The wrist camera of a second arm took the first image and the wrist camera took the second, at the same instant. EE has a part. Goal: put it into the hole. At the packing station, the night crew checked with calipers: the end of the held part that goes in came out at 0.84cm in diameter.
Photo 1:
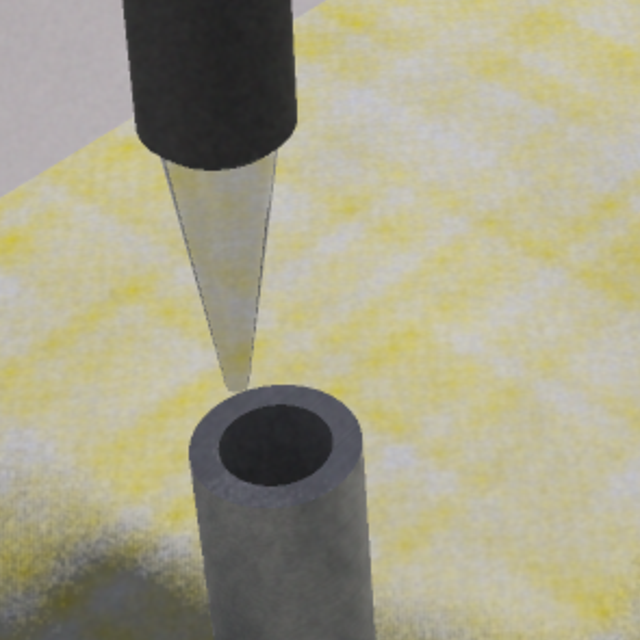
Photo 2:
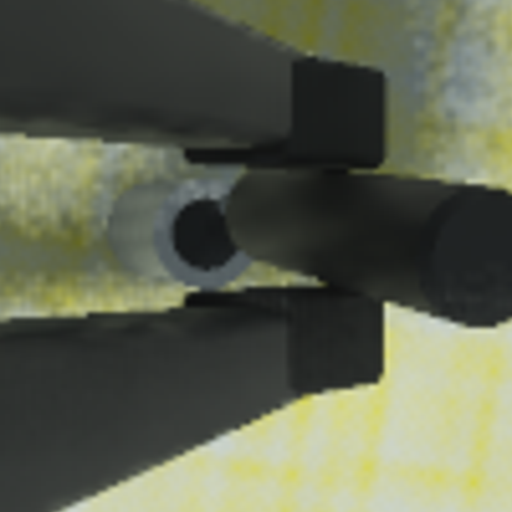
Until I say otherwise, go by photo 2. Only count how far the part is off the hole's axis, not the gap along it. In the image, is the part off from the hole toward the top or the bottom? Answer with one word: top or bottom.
top
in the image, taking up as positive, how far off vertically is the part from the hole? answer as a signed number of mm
+3.8 mm
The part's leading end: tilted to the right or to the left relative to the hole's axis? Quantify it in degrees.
0°
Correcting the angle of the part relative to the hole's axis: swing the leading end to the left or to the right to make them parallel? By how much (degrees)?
0°
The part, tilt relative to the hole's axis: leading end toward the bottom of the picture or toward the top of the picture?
up
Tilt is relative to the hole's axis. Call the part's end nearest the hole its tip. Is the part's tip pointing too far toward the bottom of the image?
No
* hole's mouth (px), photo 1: [275, 444]
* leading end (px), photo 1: [237, 385]
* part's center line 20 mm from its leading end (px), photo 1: [220, 164]
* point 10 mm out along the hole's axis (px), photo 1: [266, 350]
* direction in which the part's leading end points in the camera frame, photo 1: [-0.03, 0.81, 0.58]
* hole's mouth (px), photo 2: [206, 234]
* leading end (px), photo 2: [223, 202]
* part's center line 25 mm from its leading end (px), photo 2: [278, 214]
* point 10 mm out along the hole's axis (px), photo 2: [225, 235]
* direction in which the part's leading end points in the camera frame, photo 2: [-0.24, -0.18, 0.95]
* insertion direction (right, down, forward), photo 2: [-0.24, -0.13, 0.96]
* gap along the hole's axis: 0.96 cm
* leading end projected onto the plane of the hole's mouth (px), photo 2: [205, 202]
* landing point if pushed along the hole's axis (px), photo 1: [247, 476]
